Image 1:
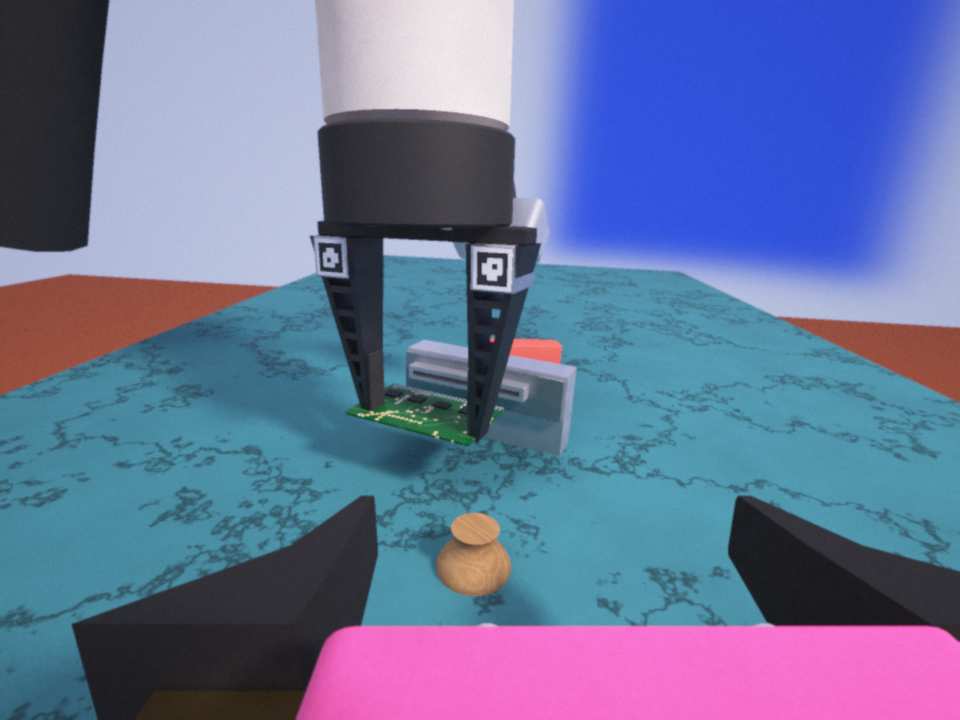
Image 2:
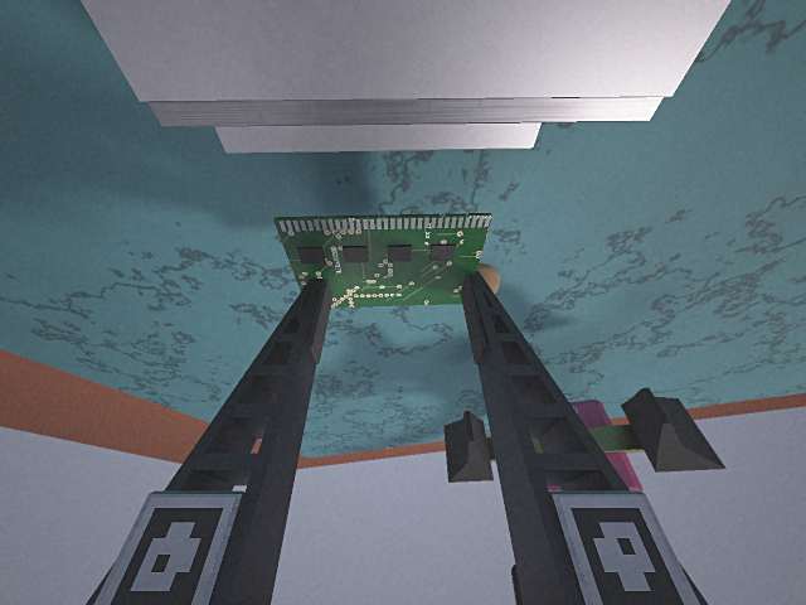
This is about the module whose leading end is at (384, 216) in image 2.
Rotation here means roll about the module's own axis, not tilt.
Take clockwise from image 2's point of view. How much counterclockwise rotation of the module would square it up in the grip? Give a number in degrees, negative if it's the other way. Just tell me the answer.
-2

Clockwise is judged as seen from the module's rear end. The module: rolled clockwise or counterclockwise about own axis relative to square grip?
Clockwise

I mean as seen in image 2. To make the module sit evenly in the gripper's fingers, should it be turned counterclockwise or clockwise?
Clockwise
